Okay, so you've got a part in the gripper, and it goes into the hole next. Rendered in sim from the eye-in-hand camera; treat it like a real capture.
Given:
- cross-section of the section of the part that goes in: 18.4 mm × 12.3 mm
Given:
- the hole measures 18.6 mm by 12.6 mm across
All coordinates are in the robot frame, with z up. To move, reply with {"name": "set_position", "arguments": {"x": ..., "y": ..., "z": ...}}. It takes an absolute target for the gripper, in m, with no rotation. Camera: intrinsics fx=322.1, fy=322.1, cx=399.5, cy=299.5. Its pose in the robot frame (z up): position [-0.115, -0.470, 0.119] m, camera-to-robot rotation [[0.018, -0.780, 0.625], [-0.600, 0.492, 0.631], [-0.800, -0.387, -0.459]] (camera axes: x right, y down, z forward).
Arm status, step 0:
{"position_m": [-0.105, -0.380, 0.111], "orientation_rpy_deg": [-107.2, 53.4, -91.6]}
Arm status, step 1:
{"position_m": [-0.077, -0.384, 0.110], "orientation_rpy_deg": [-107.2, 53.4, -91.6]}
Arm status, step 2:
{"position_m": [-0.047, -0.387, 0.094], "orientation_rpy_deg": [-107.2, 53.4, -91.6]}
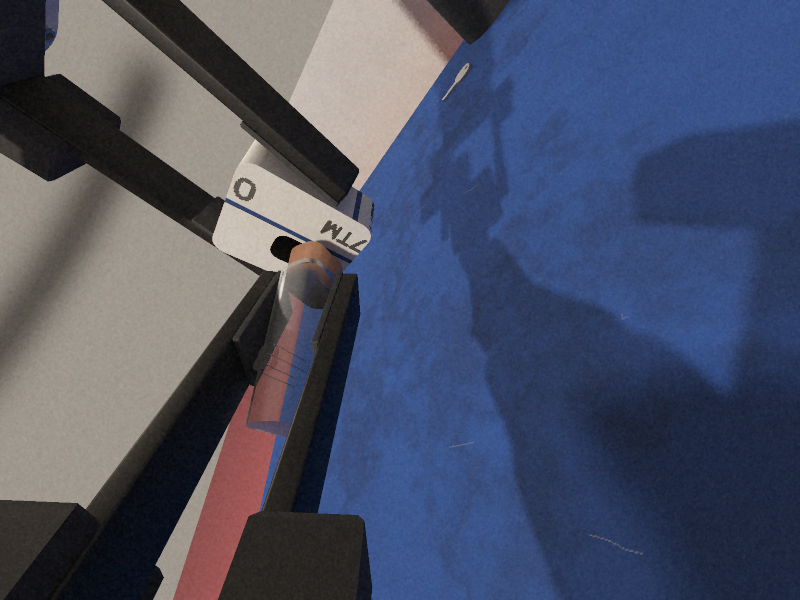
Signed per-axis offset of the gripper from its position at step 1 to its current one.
[0.030, -0.003, -0.016]
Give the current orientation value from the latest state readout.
[-107.2, 53.4, -91.6]
